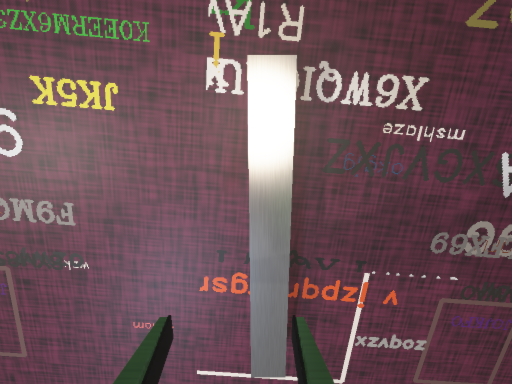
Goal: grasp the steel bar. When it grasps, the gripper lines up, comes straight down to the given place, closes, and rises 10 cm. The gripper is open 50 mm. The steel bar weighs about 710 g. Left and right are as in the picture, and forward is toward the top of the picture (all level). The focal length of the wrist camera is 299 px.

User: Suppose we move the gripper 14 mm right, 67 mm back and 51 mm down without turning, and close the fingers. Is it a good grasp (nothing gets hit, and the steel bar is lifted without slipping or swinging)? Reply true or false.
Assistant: false
